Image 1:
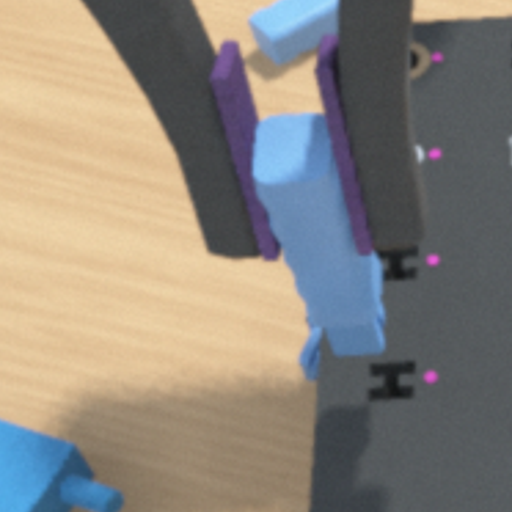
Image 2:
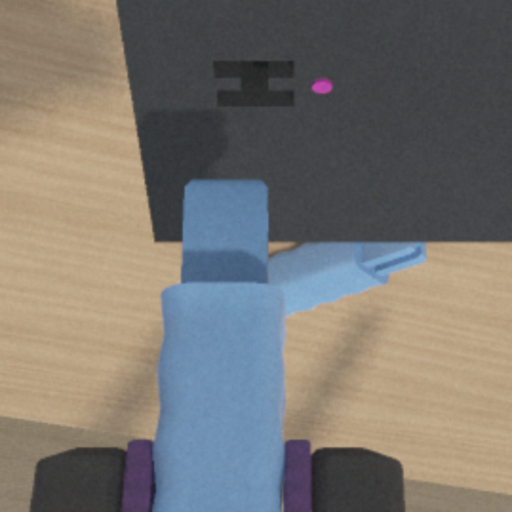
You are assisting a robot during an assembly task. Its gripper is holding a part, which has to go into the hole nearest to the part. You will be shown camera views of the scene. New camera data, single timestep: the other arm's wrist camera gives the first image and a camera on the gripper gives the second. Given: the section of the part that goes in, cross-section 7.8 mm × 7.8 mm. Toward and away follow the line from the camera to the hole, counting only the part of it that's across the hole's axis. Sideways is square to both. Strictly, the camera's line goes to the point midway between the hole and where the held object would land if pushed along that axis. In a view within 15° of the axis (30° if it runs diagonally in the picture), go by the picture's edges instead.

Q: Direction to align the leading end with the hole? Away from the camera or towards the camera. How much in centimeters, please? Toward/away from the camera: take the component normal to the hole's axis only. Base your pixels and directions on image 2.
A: towards, 0.06 cm
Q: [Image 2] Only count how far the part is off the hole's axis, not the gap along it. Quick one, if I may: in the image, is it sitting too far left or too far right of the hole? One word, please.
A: left
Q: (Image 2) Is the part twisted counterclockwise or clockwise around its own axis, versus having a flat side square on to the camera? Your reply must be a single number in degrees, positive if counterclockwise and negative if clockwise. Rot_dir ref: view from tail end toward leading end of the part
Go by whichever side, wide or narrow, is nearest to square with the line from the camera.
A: 3.0
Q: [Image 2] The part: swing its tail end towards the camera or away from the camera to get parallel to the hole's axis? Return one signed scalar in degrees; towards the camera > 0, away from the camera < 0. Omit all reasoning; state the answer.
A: 1.7
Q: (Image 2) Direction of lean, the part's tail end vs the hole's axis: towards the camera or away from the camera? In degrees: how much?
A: away, 1.7 degrees
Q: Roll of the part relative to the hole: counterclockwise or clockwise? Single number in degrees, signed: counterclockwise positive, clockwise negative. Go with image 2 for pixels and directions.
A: 0.0
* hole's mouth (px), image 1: [391, 380]
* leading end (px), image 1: [361, 337]
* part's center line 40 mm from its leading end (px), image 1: [301, 172]
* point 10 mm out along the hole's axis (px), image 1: [379, 345]
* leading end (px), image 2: [227, 197]
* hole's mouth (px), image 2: [254, 84]
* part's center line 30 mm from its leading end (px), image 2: [219, 498]
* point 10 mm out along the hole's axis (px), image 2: [253, 168]
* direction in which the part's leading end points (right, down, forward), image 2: [0.00, -0.86, 0.52]
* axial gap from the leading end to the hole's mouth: 1.30 cm
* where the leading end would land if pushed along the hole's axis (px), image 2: [230, 86]
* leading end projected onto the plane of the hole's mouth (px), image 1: [377, 384]
